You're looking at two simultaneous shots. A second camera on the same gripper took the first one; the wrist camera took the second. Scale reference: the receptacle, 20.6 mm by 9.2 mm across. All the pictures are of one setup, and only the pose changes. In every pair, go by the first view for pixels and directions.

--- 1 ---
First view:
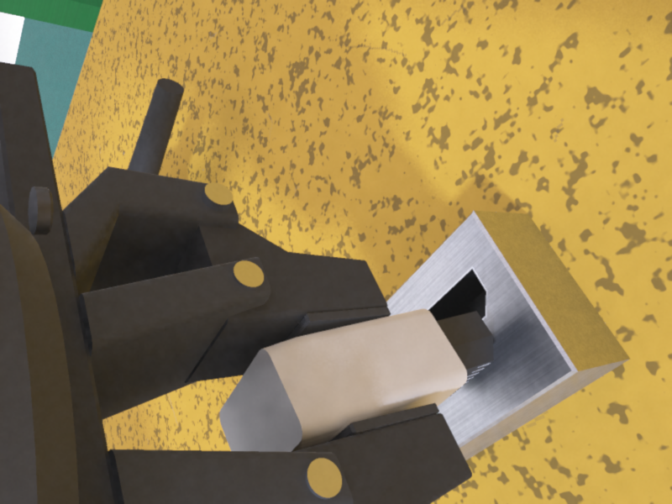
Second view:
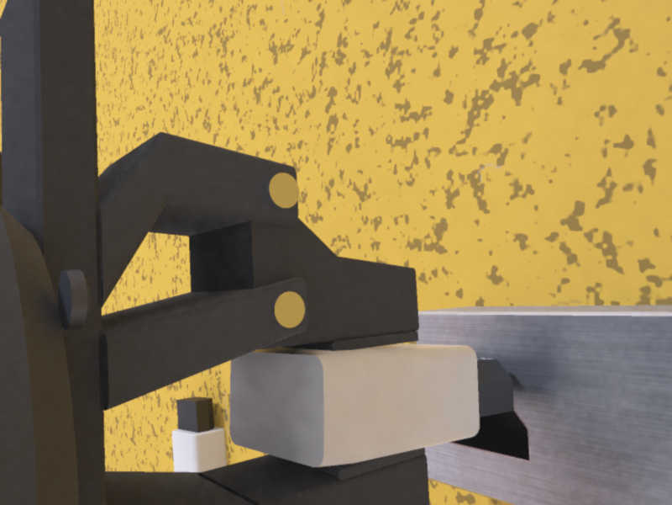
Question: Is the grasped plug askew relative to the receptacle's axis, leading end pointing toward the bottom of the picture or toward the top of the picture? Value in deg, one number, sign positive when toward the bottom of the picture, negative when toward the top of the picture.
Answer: -5

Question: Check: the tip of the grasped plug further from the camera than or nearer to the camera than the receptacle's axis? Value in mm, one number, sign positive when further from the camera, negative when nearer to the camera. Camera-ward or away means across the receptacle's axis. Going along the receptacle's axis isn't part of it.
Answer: -3.7

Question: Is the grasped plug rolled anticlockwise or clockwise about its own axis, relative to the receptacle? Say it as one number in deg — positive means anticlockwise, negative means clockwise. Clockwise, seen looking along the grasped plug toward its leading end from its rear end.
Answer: 1

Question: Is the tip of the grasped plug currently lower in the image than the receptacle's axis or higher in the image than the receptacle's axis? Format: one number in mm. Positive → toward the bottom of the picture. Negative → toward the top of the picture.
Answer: 8.5

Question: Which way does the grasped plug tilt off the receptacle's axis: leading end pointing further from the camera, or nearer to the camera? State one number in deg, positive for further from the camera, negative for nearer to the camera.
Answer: -1

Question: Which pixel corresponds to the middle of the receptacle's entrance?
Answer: (451, 316)

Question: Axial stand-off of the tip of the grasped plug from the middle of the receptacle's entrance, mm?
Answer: 4.0 mm

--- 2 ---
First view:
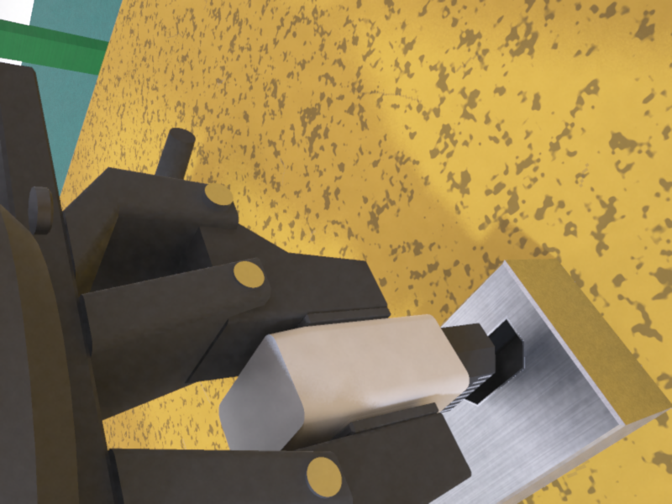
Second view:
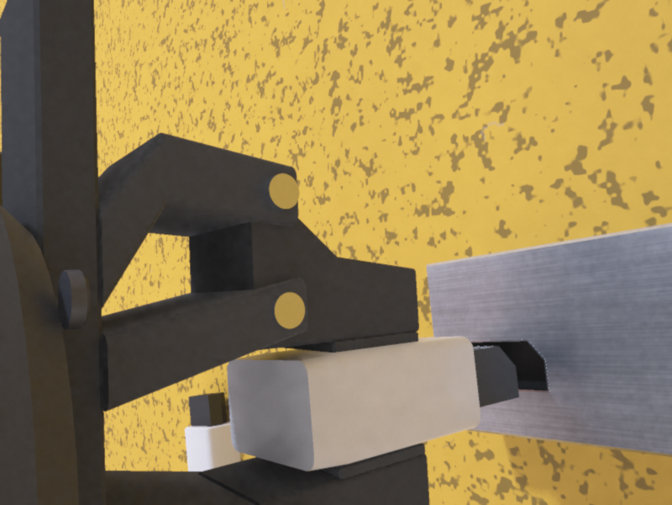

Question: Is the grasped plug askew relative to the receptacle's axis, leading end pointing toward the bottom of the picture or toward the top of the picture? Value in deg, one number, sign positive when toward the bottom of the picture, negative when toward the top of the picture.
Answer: 0

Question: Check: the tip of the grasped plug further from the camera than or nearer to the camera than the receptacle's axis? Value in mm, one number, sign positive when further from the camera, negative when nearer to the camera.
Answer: -0.1

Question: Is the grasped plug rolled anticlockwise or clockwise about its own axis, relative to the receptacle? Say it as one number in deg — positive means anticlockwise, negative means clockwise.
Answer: 0

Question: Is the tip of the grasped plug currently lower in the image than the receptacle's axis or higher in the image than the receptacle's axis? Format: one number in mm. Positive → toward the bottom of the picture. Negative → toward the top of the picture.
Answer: -0.1

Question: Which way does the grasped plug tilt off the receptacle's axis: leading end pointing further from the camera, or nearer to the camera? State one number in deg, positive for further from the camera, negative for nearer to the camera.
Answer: 0

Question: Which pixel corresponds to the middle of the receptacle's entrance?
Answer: (487, 366)

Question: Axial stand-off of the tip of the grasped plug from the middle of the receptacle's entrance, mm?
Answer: 8.2 mm
